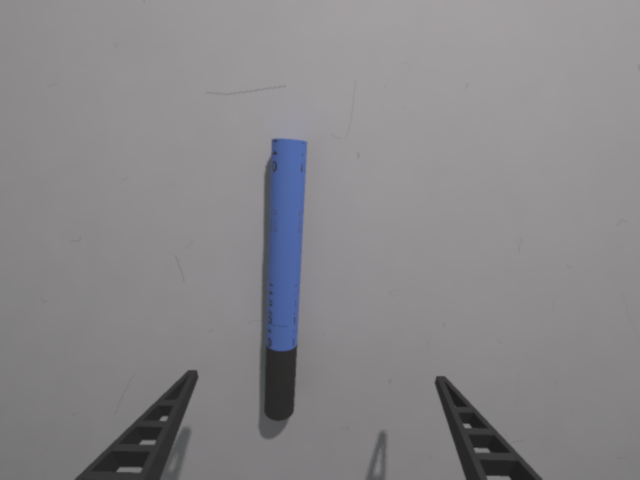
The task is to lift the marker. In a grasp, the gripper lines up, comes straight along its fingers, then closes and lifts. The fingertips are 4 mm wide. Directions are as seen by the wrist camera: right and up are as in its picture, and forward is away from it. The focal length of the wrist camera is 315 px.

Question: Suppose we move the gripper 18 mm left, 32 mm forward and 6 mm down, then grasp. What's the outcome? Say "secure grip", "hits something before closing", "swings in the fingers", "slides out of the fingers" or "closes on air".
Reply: secure grip

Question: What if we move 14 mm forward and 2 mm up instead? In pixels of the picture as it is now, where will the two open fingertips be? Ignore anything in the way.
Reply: (209, 357) and (424, 362)

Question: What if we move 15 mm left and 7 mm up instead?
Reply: (162, 358) and (399, 363)

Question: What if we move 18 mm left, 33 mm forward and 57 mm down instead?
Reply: (187, 453) and (378, 458)

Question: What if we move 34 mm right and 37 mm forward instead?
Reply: (286, 344) and (472, 349)
